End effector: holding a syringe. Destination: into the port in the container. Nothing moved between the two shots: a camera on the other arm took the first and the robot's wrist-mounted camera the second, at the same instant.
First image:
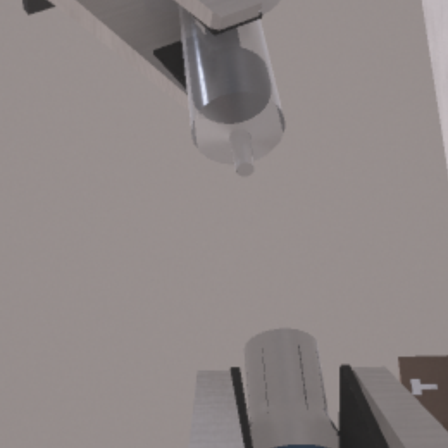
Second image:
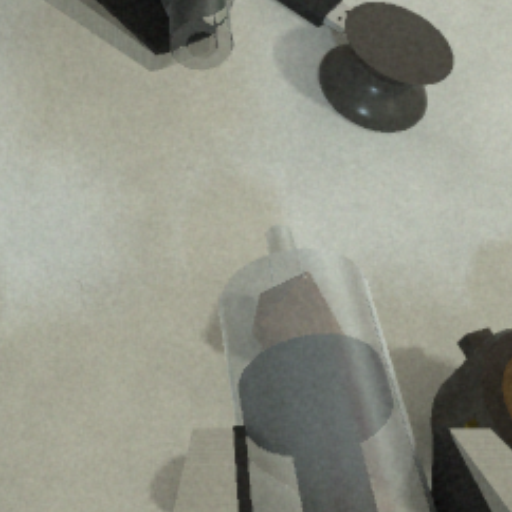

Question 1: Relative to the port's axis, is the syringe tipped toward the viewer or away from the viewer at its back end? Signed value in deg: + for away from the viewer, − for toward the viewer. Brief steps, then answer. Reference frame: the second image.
Leading end at x=278, y=233
30 mm back along its center line: x=310, y=378
If it were straight, that would be at x=299, y=383
The difference has a component of 4.0 px toward the viewer
At about 3.85 px/mm, that's 4.0 / 3.85 = 1.0 mm
Its back end leans asin(1.0 / 30) = 2° that way, so its leading end points away from the viewer
=> -2

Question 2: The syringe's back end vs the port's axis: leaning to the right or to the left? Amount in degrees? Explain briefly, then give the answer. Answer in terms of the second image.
Leading end at x=278, y=233
30 mm back along its center line: x=310, y=378
If it were straight, that would be at x=299, y=383
The difference has a component of 11.5 px to the right
At about 6.85 px/mm, that's 11.5 / 6.85 = 1.7 mm
Its back end leans asin(1.7 / 30) = 3° that way, so its leading end points to the left
=> right, 3°

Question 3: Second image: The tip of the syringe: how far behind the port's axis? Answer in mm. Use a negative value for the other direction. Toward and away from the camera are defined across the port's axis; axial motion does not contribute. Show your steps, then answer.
The second image: leading end at x=278, y=233, port at x=201, y=45
The first image: leading end at x=245, y=169, port at x=280, y=349
Let g be the gap along the axis, d the offset away from the second image's camera, and s the offset to the right in the second image
s ≈ 10.5 mm
In the second image it looks 32.6 mm out along the axis: 0.59 g + 0.8 d - 0.03 s = 32.6
In the first image it looks 42.3 mm out along the axis: 0.85 g - 0.17 d - 0.49 s = 42.3
Solving: g = 55.8 mm, d = 0.0 mm
=> 0.0
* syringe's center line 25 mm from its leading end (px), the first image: x=234, y=105
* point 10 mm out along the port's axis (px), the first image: x=275, y=303
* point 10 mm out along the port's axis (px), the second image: x=204, y=74
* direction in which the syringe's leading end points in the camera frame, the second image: [-0.10, -0.66, 0.74]
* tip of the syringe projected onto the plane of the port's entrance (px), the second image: x=251, y=38
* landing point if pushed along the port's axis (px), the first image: x=265, y=378
